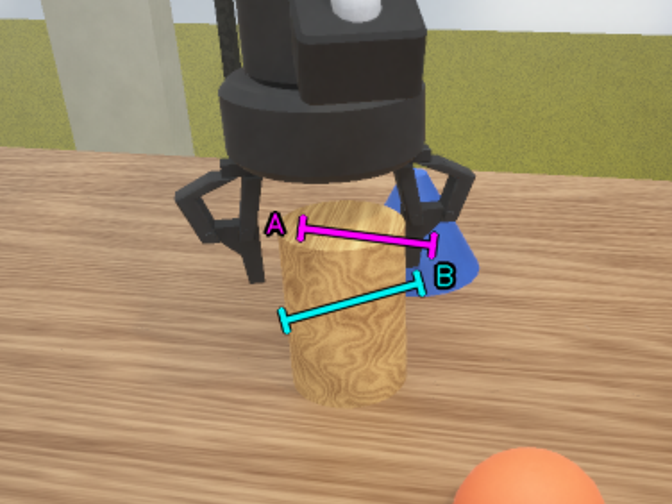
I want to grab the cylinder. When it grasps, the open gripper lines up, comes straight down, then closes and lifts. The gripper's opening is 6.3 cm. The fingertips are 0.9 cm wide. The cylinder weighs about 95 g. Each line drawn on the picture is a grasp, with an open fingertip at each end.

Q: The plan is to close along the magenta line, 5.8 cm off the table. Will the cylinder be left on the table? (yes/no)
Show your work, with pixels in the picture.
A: Open fingertips: (301, 228) and (432, 245)
Way in: clear.
The fingers overlap it by 1.7 cm from their tips.
They meet a corner or a slope.
That's too steep for friction to hold.
Answer: yes
